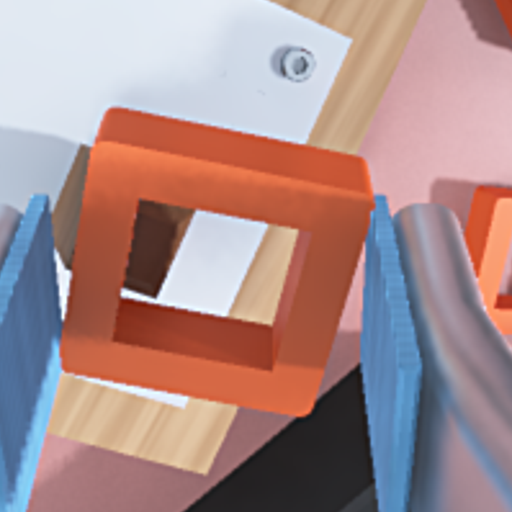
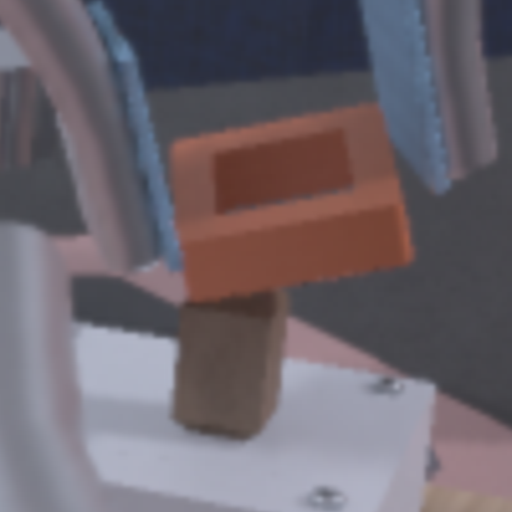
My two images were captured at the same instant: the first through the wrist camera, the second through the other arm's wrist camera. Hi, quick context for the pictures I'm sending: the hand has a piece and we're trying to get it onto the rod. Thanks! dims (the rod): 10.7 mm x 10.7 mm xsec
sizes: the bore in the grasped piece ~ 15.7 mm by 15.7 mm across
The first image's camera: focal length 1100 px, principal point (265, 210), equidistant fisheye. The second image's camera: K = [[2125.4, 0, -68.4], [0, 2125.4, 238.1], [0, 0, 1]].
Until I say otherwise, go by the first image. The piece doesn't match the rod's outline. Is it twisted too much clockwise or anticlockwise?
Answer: anticlockwise
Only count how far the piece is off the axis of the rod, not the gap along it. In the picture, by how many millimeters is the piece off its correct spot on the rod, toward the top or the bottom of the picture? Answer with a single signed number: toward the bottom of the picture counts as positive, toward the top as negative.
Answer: -1.4 mm
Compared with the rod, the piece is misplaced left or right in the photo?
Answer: Right
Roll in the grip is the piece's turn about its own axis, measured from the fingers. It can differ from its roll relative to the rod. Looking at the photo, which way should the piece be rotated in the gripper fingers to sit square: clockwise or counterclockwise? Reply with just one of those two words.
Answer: counterclockwise
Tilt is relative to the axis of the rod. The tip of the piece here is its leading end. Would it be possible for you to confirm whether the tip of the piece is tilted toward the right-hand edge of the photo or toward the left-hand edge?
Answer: It is tilted toward the right-hand edge.
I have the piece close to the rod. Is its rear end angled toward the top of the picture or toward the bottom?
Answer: Bottom
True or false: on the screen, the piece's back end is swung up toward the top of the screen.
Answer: False
